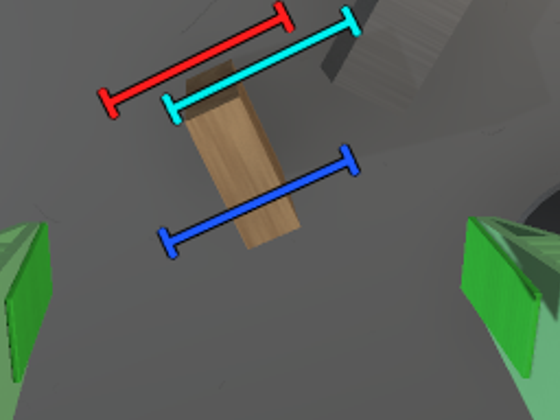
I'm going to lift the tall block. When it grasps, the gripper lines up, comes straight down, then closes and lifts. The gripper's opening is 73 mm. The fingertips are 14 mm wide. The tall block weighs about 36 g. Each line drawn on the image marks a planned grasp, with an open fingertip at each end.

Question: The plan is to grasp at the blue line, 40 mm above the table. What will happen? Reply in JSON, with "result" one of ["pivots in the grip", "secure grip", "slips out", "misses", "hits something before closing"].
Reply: {"result": "secure grip"}
